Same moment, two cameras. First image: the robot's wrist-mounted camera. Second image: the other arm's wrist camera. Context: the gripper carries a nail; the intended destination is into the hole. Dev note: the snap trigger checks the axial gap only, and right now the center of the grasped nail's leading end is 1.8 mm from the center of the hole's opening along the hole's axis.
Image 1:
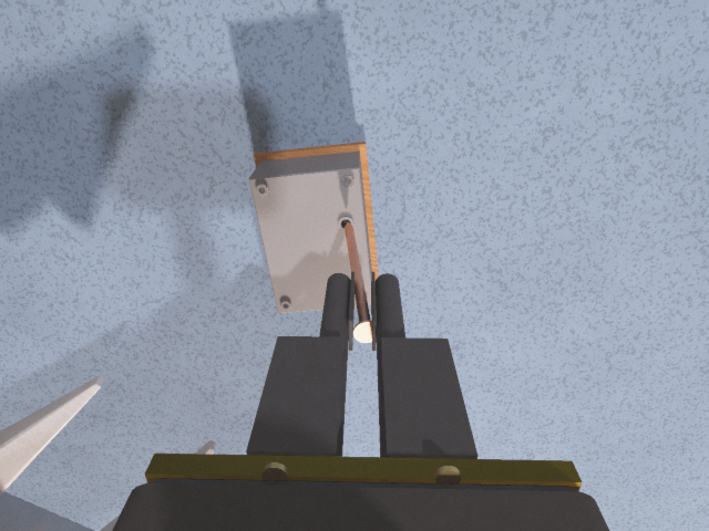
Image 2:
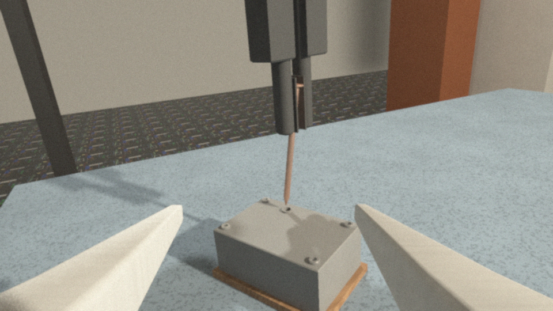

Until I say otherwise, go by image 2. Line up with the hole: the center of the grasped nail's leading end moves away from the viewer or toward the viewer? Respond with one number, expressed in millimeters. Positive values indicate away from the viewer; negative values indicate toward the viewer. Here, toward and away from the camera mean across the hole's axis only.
-2.0

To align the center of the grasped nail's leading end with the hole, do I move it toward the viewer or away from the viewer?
toward
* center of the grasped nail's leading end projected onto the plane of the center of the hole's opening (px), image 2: (286, 207)
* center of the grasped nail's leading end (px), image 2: (285, 205)
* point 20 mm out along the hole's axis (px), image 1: (344, 242)

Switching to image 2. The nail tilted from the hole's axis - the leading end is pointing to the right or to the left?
left

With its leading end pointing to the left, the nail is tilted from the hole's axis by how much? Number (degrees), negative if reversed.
8
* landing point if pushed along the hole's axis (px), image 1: (348, 220)
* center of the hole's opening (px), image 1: (345, 224)
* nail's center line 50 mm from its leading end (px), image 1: (358, 282)
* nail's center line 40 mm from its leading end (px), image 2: (290, 147)
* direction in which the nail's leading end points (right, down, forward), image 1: [-0.09, -0.53, 0.84]
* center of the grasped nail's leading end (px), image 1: (347, 222)
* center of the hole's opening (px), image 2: (287, 209)

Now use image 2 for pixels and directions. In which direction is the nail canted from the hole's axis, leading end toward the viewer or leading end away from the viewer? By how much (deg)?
toward, 1 degree

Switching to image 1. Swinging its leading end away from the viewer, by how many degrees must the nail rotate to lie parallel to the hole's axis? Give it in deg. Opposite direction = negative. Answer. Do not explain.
4

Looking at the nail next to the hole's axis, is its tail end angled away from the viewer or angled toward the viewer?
away
